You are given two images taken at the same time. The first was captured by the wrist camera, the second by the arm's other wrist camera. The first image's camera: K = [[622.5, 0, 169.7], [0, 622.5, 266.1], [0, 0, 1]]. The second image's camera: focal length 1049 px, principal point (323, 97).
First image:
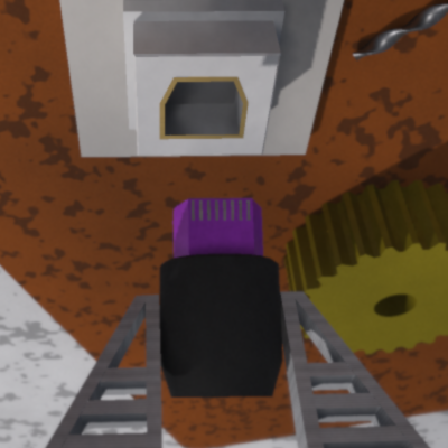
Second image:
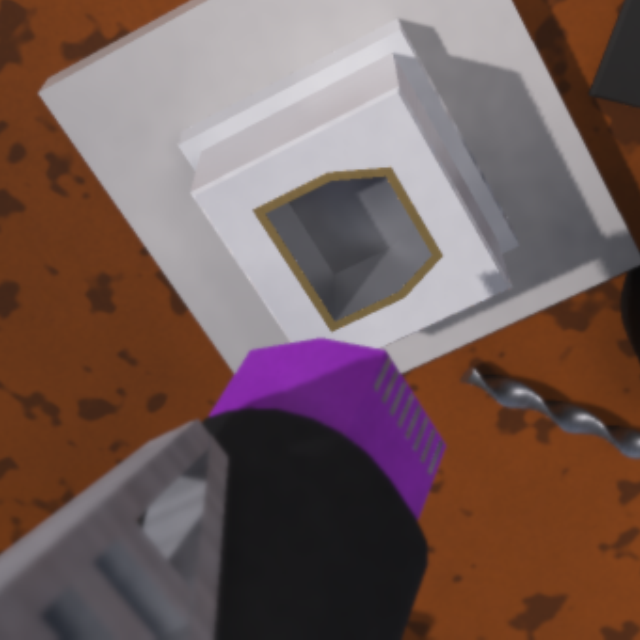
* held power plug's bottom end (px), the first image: (217, 209)
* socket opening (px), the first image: (203, 109)
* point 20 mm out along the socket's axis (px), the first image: (210, 179)
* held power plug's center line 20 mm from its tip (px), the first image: (219, 318)
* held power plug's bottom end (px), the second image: (353, 404)
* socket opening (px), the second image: (354, 242)
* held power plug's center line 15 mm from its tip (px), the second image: (284, 547)
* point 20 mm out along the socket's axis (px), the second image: (360, 348)
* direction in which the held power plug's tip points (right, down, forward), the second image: [0.38, -0.51, 0.77]
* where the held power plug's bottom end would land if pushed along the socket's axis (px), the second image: (347, 254)
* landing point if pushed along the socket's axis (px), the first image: (207, 114)

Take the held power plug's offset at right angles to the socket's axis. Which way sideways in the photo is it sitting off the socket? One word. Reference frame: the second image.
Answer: left

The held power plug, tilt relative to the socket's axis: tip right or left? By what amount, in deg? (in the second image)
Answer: 23° right

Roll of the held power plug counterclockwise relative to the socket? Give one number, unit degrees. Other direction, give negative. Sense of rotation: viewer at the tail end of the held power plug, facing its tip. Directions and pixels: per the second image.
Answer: 1

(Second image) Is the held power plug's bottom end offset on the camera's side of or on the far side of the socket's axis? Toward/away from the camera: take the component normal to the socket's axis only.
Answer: far side

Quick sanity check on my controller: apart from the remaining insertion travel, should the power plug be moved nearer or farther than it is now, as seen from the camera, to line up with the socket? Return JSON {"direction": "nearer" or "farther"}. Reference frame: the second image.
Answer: {"direction": "nearer"}

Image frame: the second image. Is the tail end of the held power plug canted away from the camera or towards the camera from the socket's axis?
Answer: away
